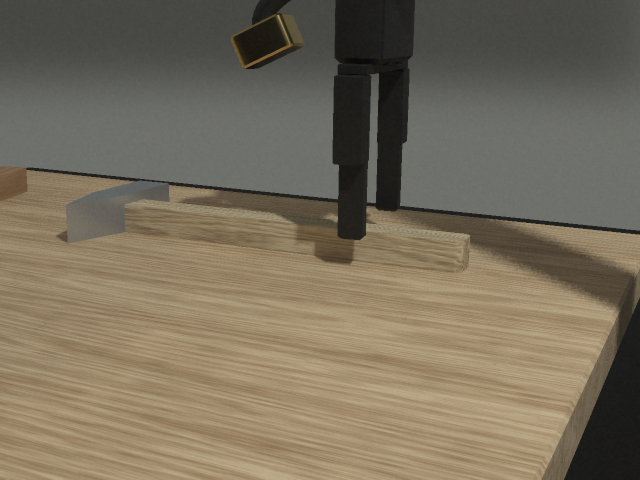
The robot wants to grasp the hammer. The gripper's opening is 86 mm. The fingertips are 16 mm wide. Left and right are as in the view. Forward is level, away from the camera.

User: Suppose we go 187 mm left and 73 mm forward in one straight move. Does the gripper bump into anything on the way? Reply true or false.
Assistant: true
